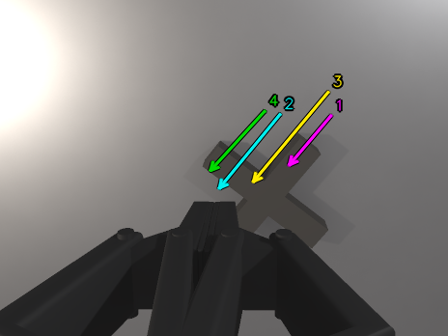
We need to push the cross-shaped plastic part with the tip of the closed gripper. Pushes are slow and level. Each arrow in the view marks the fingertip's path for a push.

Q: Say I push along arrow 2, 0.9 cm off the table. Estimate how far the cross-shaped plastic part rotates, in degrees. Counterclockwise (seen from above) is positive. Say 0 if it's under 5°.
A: 38
